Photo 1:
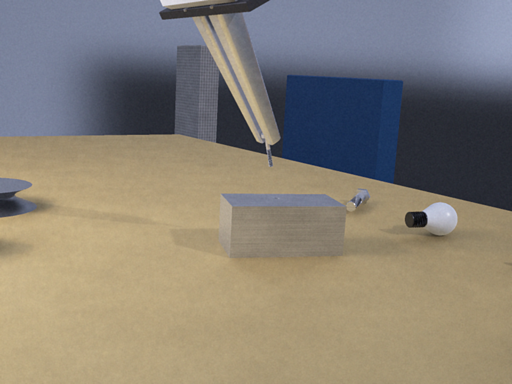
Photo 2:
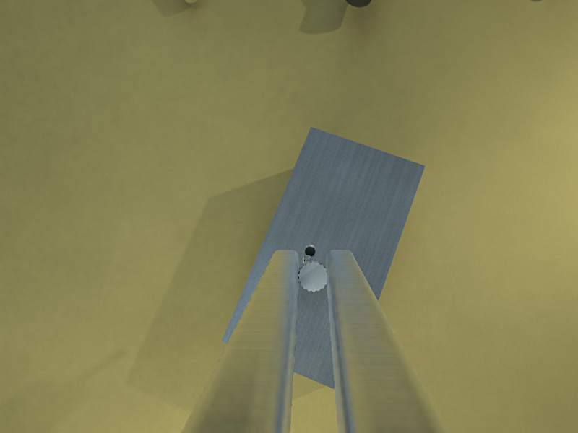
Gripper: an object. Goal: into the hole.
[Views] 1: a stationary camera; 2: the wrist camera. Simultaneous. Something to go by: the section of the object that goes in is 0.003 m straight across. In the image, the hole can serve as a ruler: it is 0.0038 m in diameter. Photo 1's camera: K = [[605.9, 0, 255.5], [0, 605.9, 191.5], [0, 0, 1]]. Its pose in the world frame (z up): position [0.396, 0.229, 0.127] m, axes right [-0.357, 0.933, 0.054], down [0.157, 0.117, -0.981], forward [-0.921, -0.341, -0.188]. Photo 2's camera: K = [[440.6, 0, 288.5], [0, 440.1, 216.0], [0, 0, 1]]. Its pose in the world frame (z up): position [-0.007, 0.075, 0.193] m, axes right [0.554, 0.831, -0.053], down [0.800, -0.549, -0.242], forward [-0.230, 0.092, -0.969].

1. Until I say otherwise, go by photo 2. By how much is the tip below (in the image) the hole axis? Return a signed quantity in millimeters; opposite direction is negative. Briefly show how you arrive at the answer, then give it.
Tip at x=307, y=260, hole at x=310, y=251
Gap along the axis ≈ 24.7 mm
Pushed straight in, it lands at x=308, y=270
Its miss has a component of 19.0 px down in the image
Scale that way ≈ 2.81 px/mm
Offset = 19.0 / 2.81 = 6.8 mm
Answer: 6.8
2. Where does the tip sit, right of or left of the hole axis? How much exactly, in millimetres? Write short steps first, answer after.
Tip at x=307, y=260, hole at x=310, y=251
Gap along the axis ≈ 24.7 mm
Pushed straight in, it lands at x=308, y=270
Its miss has a component of 1.8 px left
Scale that way ≈ 2.83 px/mm
Offset = 1.8 / 2.83 = 0.6 mm
Answer: Left, 0.6 mm
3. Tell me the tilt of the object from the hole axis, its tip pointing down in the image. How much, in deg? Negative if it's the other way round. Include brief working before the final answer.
Tip at x=307, y=260
20 mm back along its center line: x=311, y=272
If it were straight, that would be at x=306, y=248
The difference has a component of 23.4 px down in the image
At about 3.93 px/mm, that's 23.4 / 3.93 = 6.0 mm
Its rear end leans asin(6.0 / 20) = 17° that way, so its tip points up in the image
Answer: -17
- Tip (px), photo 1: x=271, y=166
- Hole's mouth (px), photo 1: x=276, y=198
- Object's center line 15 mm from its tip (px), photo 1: x=268, y=147
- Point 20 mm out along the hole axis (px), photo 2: x=309, y=240
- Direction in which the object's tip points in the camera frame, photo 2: [-0.01, -0.06, 1.00]
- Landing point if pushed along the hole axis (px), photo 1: x=269, y=198
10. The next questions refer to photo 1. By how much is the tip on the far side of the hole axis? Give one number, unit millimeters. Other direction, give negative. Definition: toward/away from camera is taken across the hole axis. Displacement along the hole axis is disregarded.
-3.6
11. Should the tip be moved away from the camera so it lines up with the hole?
Yes
